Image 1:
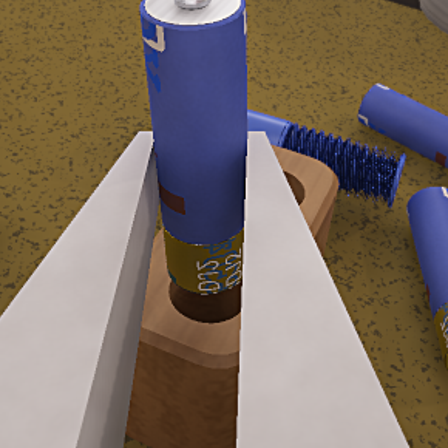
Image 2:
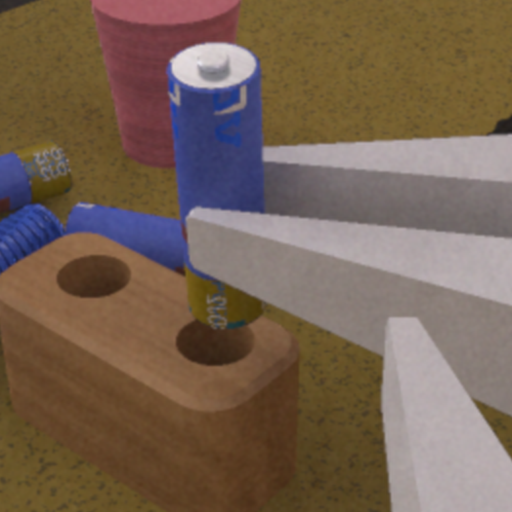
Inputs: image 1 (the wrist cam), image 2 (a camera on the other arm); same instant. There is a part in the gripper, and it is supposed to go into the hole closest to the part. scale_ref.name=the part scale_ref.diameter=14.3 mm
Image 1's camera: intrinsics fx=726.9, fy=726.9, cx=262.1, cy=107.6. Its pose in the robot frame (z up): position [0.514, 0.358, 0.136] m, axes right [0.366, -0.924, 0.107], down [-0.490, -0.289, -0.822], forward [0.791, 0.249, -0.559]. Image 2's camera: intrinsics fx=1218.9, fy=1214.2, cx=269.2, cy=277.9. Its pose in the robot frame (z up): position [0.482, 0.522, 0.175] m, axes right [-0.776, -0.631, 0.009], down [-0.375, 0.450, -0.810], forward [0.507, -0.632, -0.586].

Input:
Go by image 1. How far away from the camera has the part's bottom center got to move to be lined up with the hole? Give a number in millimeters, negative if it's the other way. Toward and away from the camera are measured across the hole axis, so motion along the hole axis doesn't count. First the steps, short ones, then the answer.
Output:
Image 1: bottom at [208, 264], hole at [209, 290]
Image 2: bottom at [227, 303], hole at [215, 340]
Let g be the gap along the axis, d the offset away from image 1's camera, and s the offset to the right in image 1
s ≈ -0.6 mm
In image 1 it looks 4.5 mm out along the axis: 0.66 g + 0.75 d = 4.5
In image 2 it looks 2.4 mm across the axis (right is positive): -0.93 d + 0.36 s = 2.4
Solving: g = 10.0 mm, d = -2.8 mm
So: 2.8

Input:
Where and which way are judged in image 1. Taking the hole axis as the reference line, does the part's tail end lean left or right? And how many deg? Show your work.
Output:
Bottom at [208, 264]
30 mm back along its center line: [200, 123]
If it were straight, that would be at [221, 123]
The difference has a component of 21.4 px left
At about 6.67 px/mm, that's 21.4 / 6.67 = 3.2 mm
Its tail end leans asin(3.2 / 30) = 6° that way, so its bottom points right
So: 6° left
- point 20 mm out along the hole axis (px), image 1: [217, 209]
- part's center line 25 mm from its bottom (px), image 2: [221, 193]
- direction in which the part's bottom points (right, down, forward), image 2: [0.02, 0.75, 0.67]
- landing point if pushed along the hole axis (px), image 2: [228, 345]
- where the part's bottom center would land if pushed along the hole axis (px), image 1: [204, 302]

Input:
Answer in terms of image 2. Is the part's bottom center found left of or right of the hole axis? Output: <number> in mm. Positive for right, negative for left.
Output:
2.4

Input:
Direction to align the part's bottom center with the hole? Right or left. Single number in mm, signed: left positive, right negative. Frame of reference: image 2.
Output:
2.4

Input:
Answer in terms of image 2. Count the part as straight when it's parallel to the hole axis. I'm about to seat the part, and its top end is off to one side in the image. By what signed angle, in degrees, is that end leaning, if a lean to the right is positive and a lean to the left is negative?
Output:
-2°

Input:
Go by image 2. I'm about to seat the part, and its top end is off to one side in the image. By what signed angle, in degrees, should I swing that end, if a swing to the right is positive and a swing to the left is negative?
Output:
2°

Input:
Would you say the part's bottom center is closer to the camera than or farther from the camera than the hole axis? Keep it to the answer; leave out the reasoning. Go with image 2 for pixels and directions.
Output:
closer

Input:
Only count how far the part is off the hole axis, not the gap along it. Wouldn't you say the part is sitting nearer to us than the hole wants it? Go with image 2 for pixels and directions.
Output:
Yes
